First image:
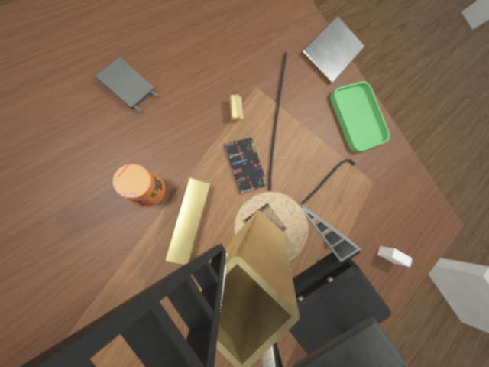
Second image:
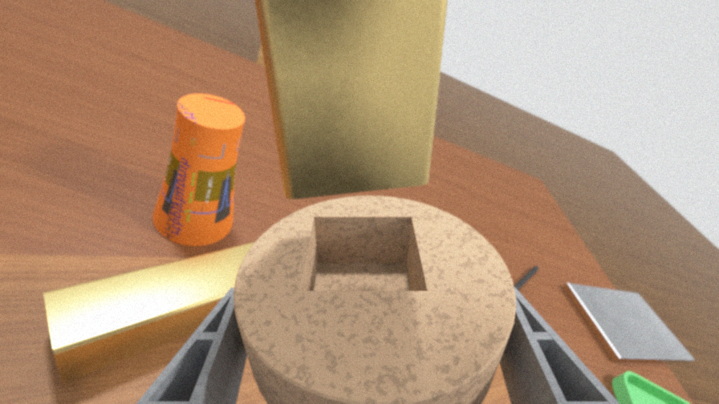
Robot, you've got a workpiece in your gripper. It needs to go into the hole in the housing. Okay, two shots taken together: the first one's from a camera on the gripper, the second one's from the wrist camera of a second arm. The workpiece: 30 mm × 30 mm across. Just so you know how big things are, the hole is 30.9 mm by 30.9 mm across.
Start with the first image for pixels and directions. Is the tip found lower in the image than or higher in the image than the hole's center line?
Lower
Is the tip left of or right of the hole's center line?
Left
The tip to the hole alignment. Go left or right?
Right
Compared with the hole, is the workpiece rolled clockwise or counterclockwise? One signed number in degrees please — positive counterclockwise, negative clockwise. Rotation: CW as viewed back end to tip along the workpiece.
11
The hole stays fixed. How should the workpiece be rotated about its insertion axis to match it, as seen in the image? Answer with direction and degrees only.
clockwise 11 degrees
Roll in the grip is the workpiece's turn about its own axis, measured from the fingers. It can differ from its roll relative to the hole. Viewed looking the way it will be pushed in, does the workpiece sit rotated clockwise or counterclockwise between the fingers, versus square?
counterclockwise
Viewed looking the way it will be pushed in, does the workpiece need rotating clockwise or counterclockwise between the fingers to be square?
clockwise
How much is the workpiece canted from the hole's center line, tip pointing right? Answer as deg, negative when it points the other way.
1
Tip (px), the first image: (259, 234)
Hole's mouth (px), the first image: (264, 225)
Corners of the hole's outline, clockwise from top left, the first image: (241, 221), (267, 202), (287, 229), (260, 247)
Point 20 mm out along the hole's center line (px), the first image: (263, 230)
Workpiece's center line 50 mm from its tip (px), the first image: (254, 255)
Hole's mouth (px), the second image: (363, 248)
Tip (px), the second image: (348, 160)
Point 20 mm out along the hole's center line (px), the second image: (363, 187)
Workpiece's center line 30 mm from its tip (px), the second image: (343, 16)
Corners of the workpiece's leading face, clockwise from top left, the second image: (283, 141), (392, 132), (431, 184), (284, 200)
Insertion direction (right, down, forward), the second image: [0.00, 0.84, 0.55]
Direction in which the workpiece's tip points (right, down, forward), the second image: [0.01, 0.84, 0.54]
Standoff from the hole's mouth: 0.027 m
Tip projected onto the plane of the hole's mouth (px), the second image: (350, 248)
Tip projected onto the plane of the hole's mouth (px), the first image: (261, 227)
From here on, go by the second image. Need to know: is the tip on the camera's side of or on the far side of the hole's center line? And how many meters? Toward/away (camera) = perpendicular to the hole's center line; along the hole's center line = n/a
0.000 m
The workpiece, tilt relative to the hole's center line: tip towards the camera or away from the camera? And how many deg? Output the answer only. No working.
Towards, 1 degree
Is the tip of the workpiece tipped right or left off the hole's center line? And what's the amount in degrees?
Right, 1 degree
